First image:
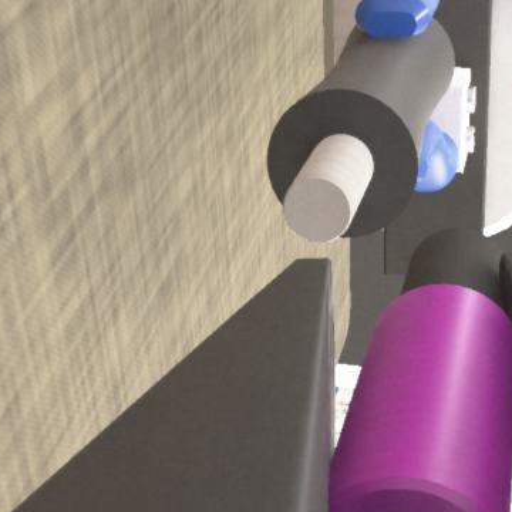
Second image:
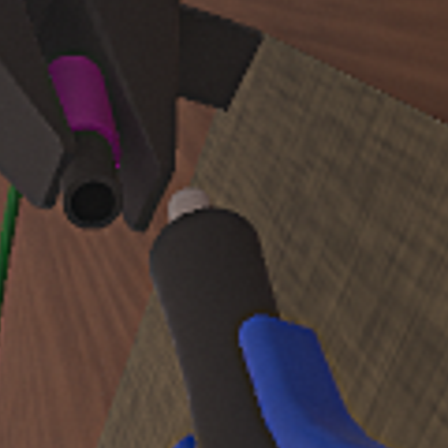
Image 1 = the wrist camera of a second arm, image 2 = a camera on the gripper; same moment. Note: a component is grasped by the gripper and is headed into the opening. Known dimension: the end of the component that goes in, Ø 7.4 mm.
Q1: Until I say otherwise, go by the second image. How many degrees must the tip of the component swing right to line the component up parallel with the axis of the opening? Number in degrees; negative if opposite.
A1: -0.6
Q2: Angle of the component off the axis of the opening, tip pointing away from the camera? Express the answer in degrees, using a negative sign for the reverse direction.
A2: -0.8
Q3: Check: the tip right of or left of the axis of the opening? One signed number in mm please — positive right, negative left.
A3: 15.4
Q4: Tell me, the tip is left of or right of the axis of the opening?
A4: right
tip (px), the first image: (317, 210)
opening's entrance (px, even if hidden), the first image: (458, 276)
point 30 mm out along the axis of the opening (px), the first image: (475, 185)
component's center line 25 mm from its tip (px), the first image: (352, 146)
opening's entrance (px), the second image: (93, 202)
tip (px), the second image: (188, 206)
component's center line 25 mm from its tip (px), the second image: (213, 286)
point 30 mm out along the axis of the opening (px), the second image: (110, 296)
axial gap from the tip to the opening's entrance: 2.7 mm
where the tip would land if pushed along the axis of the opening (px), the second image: (186, 199)
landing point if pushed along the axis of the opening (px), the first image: (312, 219)
